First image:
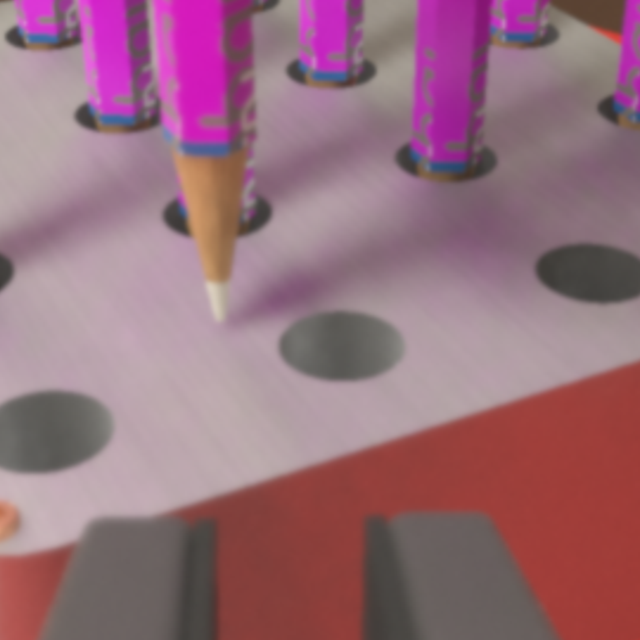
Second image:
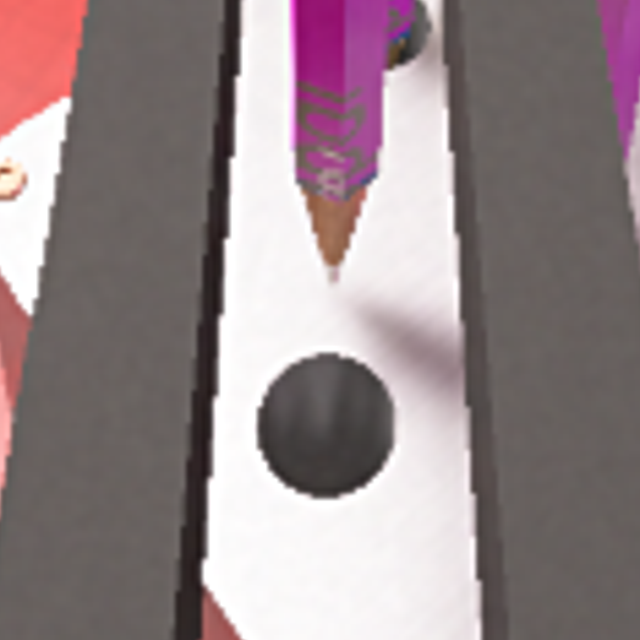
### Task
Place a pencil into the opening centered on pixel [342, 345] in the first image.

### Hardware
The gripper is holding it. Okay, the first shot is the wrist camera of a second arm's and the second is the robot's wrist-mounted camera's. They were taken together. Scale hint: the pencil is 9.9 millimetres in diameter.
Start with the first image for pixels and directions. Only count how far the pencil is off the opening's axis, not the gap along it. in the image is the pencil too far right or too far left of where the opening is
too far left
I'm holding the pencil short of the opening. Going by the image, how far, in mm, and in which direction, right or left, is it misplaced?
13.9 mm, left
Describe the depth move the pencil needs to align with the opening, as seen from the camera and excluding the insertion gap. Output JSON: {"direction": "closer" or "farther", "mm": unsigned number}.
{"direction": "closer", "mm": 3.9}
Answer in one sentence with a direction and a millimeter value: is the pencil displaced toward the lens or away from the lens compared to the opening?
It is displaced 3.9 mm away from the lens.
